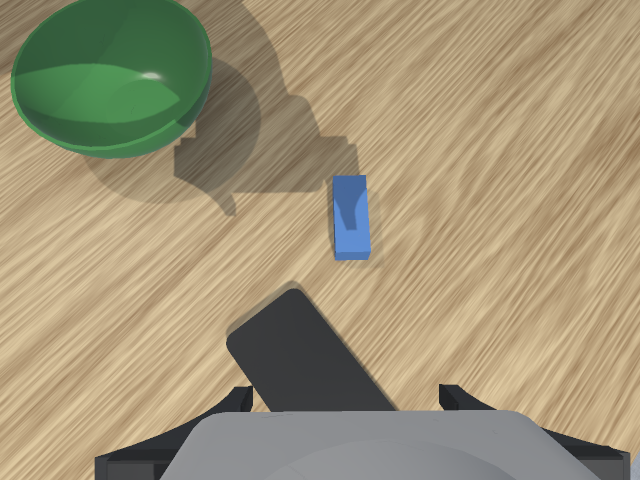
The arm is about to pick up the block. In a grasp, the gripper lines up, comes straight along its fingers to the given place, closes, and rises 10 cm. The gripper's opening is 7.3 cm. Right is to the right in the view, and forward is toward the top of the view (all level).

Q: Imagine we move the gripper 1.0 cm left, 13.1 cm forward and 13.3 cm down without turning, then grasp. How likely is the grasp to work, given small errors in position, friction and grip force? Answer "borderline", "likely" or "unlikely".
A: borderline

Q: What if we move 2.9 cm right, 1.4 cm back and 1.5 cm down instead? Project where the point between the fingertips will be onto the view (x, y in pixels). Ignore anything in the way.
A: [415, 430]

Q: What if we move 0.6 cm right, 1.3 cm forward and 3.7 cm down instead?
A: [353, 364]

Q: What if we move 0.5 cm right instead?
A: [359, 394]

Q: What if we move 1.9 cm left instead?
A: [297, 394]

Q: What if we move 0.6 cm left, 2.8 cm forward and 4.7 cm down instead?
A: [328, 335]

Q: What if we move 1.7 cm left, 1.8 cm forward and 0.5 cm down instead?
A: [304, 349]

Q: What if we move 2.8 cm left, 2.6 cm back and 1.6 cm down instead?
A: [277, 461]
